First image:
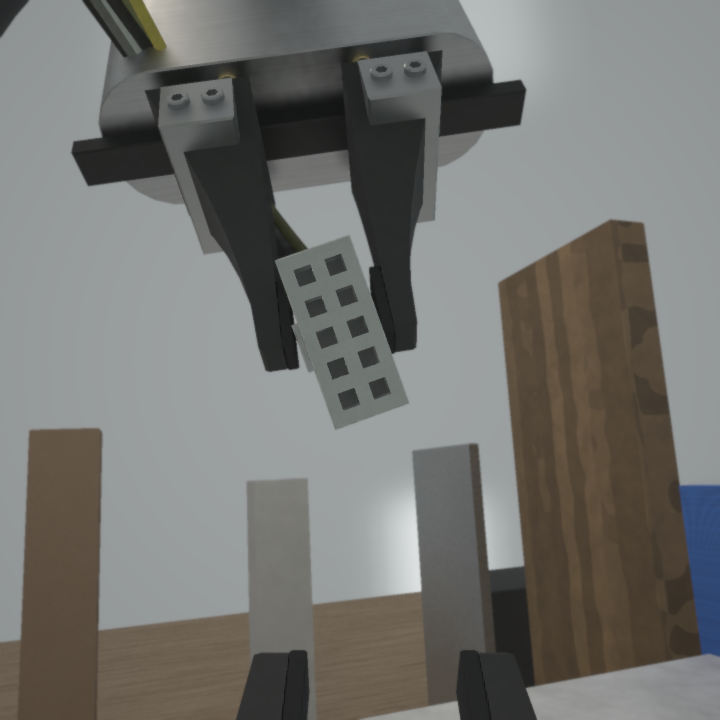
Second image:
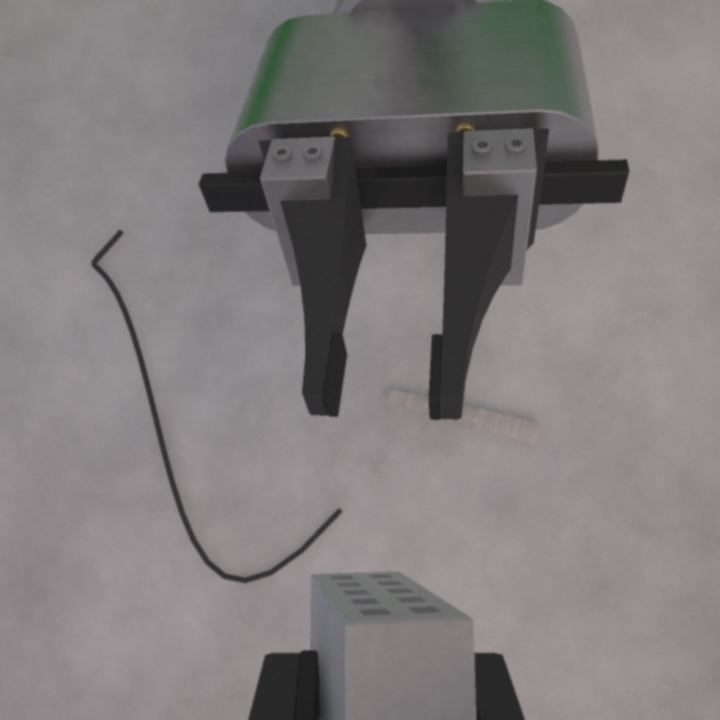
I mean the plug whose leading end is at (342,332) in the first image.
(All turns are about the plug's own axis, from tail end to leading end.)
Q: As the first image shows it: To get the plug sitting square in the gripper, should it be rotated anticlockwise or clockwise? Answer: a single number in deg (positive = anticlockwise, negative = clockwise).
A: -11

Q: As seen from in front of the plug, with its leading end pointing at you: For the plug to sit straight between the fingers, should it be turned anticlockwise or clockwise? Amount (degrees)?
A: Clockwise, 11°
